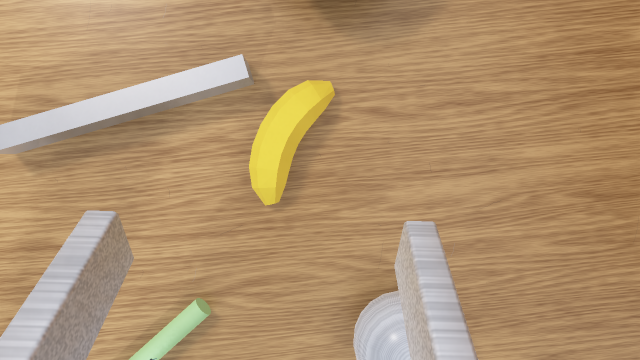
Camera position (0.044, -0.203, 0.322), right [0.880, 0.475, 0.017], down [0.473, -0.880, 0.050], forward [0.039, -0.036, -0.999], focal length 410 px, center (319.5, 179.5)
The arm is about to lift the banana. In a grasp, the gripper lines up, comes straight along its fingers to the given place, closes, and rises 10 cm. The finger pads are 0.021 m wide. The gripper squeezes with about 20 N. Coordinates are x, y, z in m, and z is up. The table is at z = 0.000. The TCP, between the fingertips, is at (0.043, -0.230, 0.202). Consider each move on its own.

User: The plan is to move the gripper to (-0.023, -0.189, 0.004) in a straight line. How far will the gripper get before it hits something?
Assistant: About 0.186 m

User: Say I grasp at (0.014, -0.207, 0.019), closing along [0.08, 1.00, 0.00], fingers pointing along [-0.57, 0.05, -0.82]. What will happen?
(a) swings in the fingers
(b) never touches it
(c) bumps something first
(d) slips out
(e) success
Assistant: c

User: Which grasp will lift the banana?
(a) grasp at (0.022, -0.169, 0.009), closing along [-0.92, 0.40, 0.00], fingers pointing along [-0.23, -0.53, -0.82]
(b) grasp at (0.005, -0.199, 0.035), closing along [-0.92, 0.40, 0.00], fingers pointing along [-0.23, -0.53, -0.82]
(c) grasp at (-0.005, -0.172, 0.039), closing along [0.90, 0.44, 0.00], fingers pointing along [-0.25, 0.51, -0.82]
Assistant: (a)

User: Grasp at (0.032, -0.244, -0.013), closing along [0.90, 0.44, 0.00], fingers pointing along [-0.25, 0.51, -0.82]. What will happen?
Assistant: A finger hits the table on the way in.

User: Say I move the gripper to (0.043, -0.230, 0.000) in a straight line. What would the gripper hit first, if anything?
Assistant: The table

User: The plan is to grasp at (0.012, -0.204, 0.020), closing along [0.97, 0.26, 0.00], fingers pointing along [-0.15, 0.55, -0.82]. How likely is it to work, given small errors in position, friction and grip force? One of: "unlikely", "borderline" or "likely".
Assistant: borderline
